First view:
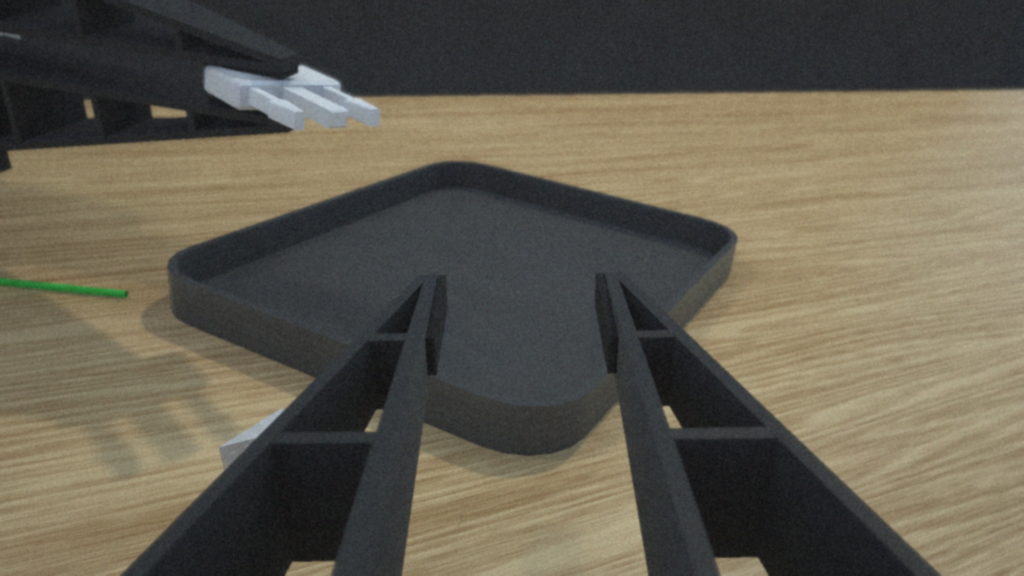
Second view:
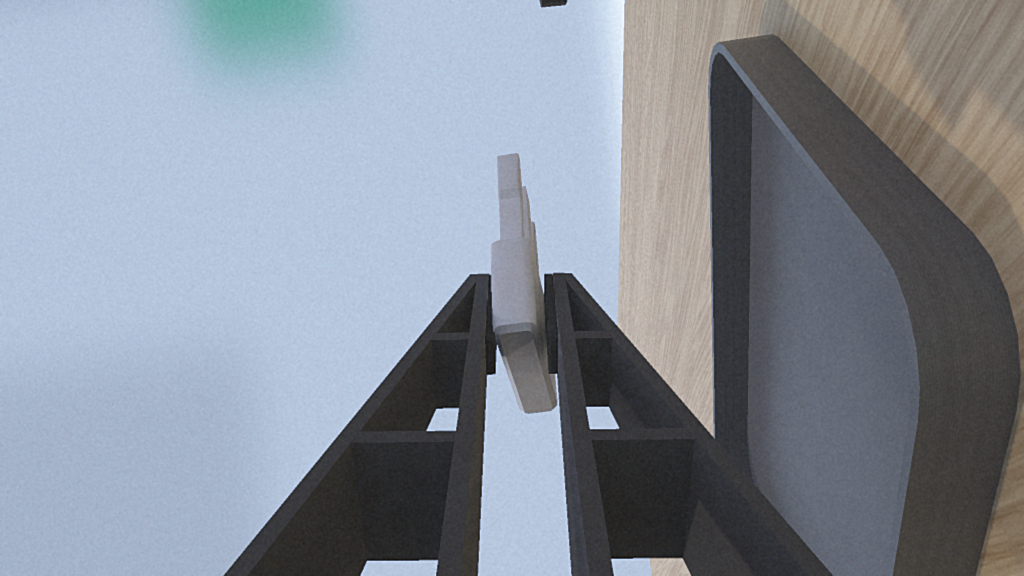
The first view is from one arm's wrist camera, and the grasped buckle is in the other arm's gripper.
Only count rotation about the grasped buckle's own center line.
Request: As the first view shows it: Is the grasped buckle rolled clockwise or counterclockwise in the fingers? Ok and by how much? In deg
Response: Clockwise, 9°
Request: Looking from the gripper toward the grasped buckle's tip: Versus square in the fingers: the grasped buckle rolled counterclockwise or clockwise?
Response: Counterclockwise
